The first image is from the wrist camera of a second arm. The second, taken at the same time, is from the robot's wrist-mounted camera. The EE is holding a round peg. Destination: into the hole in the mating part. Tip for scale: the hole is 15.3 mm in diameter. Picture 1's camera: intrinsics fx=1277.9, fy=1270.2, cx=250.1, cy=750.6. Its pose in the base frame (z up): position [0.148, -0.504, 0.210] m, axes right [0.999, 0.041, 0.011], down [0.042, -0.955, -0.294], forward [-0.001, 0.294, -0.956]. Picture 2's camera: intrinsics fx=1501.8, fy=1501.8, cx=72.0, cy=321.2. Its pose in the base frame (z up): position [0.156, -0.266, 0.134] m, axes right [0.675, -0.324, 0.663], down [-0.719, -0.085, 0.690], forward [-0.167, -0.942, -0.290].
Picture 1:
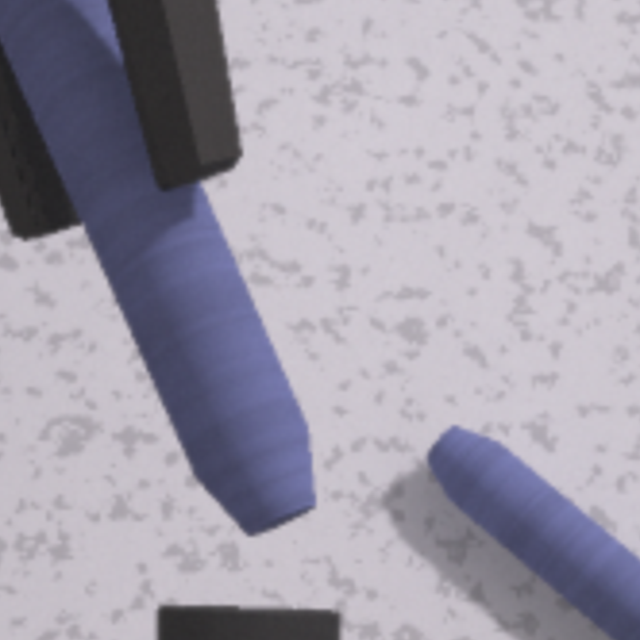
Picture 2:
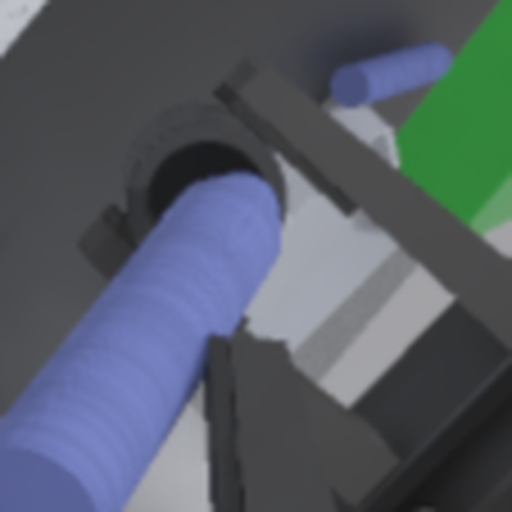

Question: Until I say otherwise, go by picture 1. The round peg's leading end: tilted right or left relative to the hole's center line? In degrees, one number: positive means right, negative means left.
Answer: 26
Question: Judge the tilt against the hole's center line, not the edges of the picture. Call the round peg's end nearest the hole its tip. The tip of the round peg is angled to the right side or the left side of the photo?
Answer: It is angled to the right side.
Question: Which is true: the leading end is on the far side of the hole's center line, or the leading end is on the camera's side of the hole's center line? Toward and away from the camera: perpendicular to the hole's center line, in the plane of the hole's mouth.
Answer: camera's side
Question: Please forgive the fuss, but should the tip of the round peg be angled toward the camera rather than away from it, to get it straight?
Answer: No
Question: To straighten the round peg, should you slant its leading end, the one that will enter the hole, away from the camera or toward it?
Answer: away
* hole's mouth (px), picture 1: (249,608)
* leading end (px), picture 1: (282,521)
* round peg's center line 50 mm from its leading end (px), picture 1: (90,87)
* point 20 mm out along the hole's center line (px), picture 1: (255,422)
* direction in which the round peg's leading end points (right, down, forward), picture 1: [0.41, 0.91, 0.04]
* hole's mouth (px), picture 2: (207,201)
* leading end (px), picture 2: (244,205)
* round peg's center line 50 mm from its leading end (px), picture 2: (93,420)
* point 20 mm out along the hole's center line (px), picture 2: (218,225)
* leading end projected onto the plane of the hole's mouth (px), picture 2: (238,194)
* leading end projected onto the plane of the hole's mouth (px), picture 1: (278,609)
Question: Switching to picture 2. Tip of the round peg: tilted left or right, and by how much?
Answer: Right by 20°
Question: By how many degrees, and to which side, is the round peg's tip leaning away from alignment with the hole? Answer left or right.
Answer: 20 degrees, right
